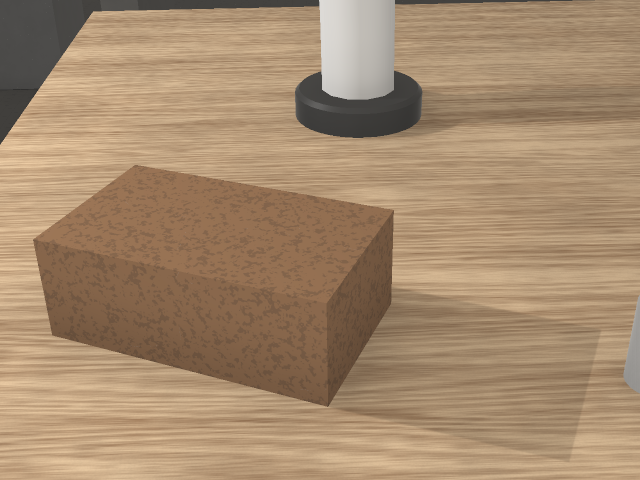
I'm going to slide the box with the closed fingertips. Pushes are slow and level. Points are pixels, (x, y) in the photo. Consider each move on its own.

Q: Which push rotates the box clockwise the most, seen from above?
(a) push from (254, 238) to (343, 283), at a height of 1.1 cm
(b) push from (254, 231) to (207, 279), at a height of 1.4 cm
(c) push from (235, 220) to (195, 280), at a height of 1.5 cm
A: (a)

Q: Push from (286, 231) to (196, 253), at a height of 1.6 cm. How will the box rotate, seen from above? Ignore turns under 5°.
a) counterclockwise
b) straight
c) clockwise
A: a

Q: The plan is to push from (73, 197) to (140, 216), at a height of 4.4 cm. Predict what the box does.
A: It slides along with almost no turn.

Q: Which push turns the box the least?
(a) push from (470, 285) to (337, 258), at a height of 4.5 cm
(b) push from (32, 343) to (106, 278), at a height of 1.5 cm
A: (a)
